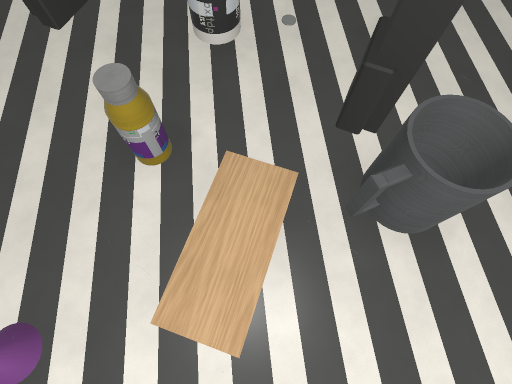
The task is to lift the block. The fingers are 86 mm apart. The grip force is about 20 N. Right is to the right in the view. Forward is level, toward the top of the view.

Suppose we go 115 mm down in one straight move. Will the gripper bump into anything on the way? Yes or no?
No
